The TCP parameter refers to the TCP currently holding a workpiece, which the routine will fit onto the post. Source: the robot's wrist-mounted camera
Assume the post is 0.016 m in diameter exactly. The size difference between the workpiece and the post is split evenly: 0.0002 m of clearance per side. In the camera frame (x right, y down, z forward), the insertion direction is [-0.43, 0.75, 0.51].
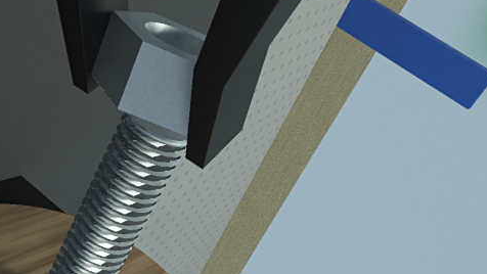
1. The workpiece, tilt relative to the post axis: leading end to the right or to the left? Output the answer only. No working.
Right
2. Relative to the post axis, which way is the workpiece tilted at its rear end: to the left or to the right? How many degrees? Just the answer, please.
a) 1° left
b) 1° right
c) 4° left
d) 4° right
c
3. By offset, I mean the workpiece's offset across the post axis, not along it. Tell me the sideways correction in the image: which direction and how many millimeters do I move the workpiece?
Right, 1.9 mm
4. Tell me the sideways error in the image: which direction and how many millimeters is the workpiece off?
Left, 1.9 mm
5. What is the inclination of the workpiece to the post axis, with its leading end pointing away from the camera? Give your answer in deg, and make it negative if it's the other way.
-2
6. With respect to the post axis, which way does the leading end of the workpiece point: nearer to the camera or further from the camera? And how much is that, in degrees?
2° nearer
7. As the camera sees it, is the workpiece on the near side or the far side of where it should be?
the near side
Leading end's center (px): (158, 103)
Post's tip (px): (159, 121)
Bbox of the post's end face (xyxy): [128, 102, 189, 140]
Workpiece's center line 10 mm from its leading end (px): (177, 57)
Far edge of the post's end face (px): (164, 110)
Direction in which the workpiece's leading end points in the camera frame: [-0.37, 0.79, 0.49]
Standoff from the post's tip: 4.9 mm
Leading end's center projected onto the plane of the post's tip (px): (148, 123)
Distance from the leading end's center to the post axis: 4.2 mm
